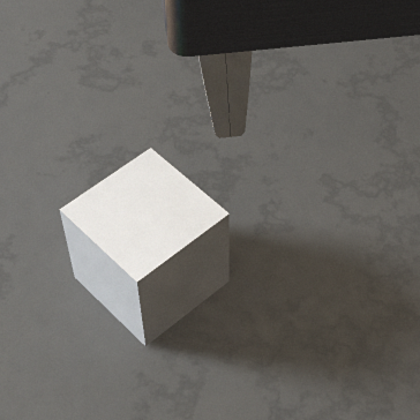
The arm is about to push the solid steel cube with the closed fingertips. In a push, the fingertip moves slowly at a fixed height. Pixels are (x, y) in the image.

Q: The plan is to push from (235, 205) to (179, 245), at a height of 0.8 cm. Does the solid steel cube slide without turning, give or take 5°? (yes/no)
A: yes

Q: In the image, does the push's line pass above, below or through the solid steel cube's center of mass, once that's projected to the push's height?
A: Through it
